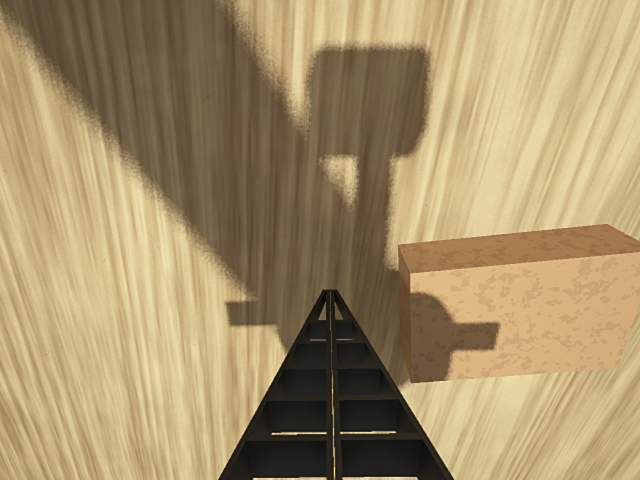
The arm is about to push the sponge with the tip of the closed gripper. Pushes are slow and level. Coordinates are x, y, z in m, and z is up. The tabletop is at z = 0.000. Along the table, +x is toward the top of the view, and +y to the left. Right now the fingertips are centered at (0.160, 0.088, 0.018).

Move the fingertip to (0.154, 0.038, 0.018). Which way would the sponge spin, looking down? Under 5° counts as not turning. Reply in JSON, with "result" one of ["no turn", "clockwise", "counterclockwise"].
{"result": "no turn"}
